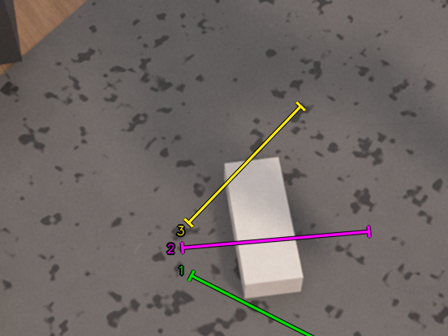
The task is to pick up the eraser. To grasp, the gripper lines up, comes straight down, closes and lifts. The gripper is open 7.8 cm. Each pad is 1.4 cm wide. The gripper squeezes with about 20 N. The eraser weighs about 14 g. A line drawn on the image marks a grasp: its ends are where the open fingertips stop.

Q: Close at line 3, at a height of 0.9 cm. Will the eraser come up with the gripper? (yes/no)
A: no
